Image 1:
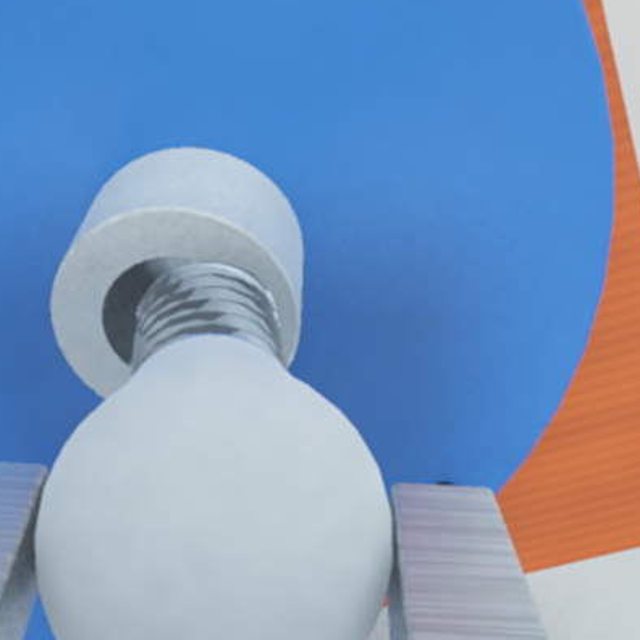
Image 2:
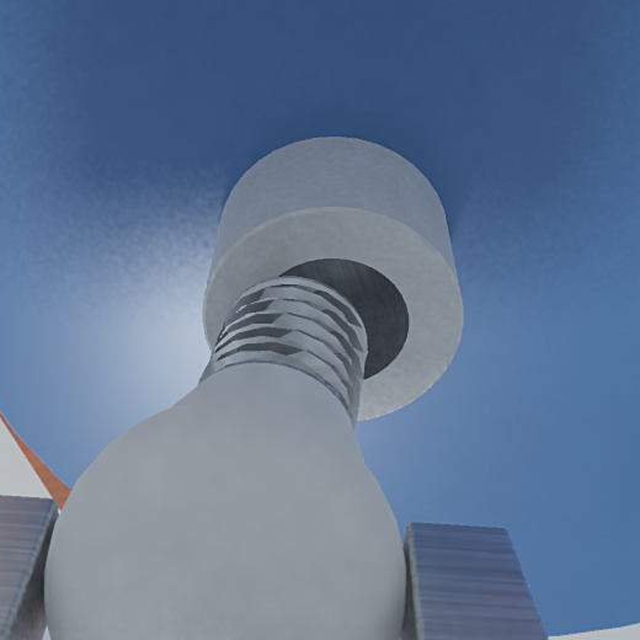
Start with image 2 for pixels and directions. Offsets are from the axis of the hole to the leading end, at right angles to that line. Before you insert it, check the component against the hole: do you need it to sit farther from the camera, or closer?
Closer
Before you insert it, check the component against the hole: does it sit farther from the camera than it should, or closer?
Farther
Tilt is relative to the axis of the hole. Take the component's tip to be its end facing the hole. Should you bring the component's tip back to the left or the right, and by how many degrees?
The left, 7.3°
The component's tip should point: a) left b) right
a
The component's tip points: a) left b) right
b
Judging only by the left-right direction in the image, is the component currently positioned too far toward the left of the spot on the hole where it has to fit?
Yes
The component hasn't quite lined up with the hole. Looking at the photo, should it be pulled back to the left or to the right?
It should be pulled back to the right.
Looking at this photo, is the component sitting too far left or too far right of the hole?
It's sitting too far left.
